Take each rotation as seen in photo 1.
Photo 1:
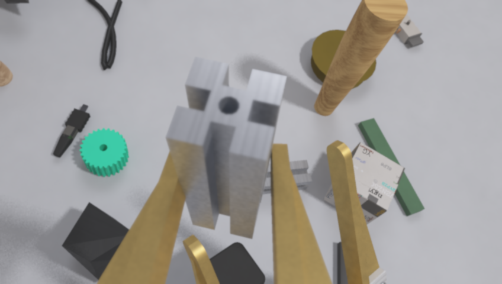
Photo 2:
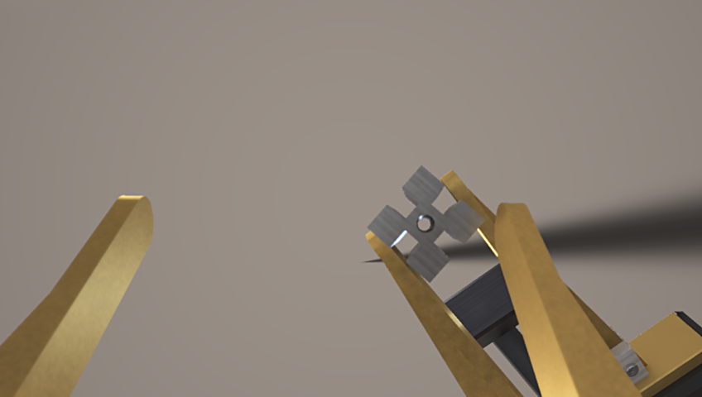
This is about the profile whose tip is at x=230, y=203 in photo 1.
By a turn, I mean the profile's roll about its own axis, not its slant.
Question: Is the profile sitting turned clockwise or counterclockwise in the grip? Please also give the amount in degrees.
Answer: clockwise, 11.8°

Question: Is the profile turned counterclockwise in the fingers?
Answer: no
